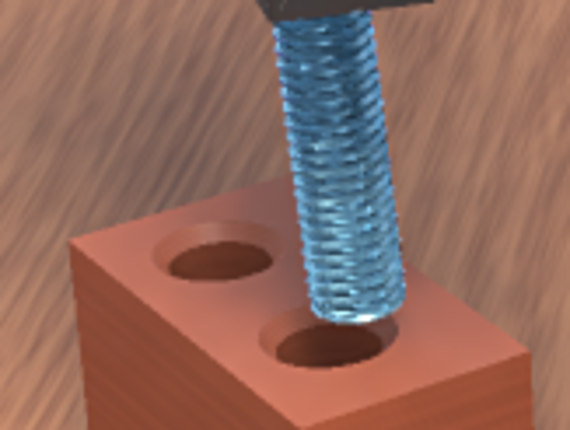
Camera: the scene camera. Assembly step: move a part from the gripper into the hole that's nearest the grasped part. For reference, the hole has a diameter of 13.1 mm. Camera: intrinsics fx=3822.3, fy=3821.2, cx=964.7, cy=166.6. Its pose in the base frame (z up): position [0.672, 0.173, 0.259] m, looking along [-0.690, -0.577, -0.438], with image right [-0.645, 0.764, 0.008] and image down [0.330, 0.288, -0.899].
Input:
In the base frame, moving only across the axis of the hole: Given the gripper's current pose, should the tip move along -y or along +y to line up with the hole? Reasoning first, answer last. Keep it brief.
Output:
Move right ≈ -3.9 mm, along [-0.77, 0.64, 0.00]
Move farther from the camera ≈ 1.9 mm, along [-0.64, -0.77, 0.00]
y: -3.9 × 0.64 + 1.9 × -0.77 = -4.0 mm
Final answer: -y

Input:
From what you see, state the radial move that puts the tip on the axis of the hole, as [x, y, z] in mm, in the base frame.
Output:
[1.8, -3.9, 0.0]

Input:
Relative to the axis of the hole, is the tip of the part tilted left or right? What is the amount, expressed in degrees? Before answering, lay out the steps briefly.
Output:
Tip at (358, 302)
30 mm back along its center line: (330, 81)
If it were straight, that would be at (343, 78)
The difference has a component of 13.3 px left
At about 8.57 px/mm, that's 13.3 / 8.57 = 1.6 mm
Its upper end leans asin(1.6 / 30) = 3° that way, so its tip points right
Final answer: right, 3 degrees

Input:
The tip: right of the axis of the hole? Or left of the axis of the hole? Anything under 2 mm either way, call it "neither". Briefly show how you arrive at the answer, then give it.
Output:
Tip at (358, 302), hole at (328, 334)
Gap along the axis ≈ 5.2 mm
Pushed straight in, it lands at (361, 339)
Its miss has a component of 32.6 px right
Scale that way ≈ 8.27 px/mm
Offset = 32.6 / 8.27 = 3.9 mm
Final answer: right

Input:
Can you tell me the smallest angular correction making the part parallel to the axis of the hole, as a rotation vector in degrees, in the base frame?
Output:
[-1, -3, 0]

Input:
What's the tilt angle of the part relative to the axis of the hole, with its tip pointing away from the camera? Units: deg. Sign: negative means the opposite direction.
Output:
1

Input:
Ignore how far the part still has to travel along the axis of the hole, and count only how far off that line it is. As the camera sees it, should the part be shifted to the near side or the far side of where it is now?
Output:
the far side

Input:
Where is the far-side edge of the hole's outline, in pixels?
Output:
(326, 310)

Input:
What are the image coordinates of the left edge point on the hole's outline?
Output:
(274, 339)

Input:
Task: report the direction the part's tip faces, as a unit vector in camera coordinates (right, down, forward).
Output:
[0.04, 0.89, 0.46]

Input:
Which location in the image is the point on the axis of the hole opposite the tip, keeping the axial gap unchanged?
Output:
(325, 297)
